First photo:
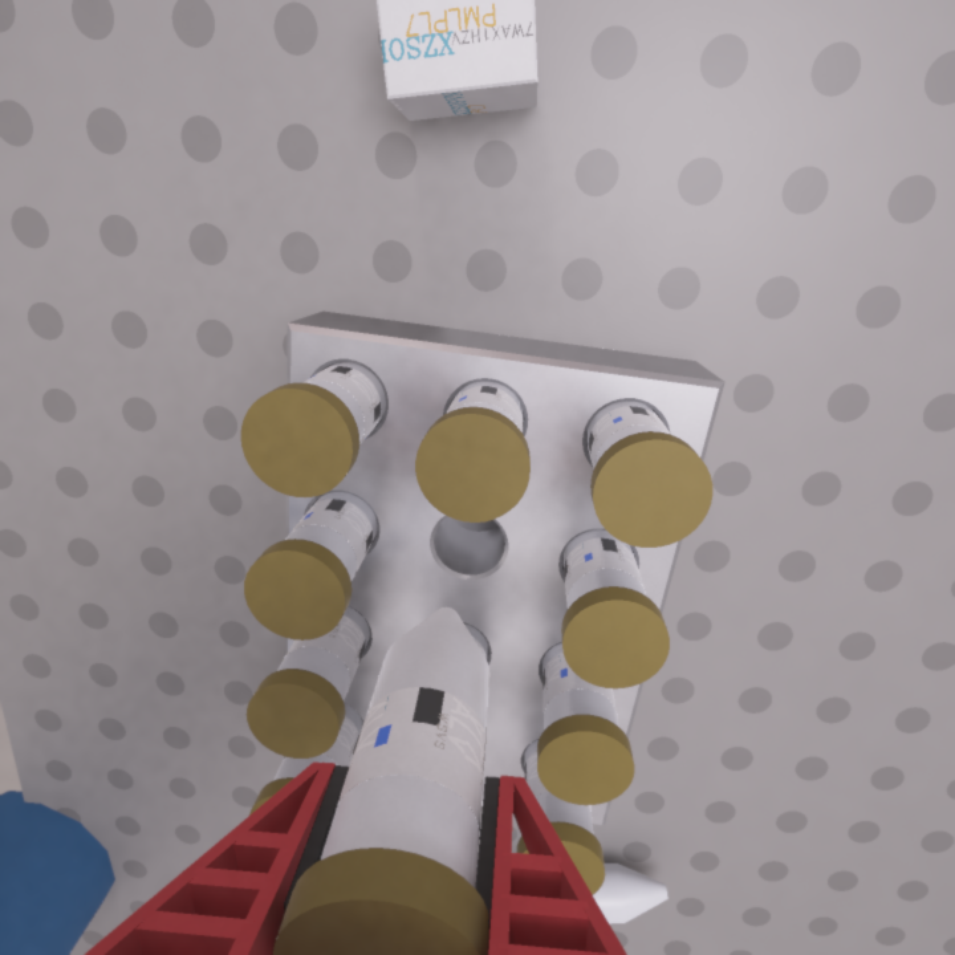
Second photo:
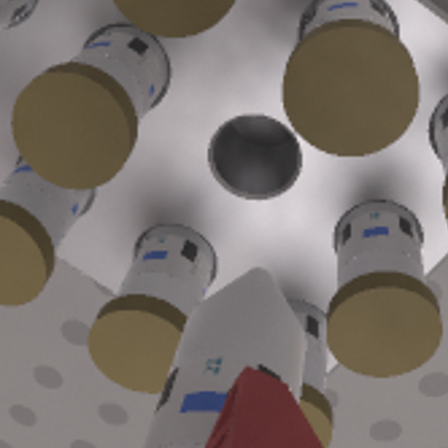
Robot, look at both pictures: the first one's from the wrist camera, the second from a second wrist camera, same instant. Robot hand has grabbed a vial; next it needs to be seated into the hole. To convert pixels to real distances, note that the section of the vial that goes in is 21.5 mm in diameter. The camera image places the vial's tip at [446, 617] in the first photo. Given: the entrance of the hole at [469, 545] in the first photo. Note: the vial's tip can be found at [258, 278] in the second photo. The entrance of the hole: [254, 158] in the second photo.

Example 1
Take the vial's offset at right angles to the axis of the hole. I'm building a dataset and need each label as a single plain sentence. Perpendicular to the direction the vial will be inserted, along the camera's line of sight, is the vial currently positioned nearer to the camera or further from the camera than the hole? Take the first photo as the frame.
It is positioned nearer to the camera.

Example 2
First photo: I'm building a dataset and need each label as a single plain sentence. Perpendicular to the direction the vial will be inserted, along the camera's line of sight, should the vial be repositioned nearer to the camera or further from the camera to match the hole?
It should be repositioned further from the camera.

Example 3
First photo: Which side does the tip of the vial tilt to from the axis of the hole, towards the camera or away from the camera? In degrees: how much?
Towards, 1°

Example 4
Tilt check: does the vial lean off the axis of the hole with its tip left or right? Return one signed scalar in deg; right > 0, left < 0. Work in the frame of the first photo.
-1
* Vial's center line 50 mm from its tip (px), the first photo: [411, 805]
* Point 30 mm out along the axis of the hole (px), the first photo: [458, 597]
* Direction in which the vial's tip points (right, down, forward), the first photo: [0.07, -0.37, 0.93]
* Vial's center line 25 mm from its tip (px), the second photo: [240, 361]
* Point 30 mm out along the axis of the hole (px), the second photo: [239, 215]
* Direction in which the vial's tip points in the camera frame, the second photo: [0.11, -0.36, 0.93]
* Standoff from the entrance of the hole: 49.7 mm
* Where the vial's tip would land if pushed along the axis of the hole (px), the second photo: [279, 169]
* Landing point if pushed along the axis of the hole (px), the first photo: [467, 524]

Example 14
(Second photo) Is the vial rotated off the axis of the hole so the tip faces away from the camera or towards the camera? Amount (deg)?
Towards, 1°
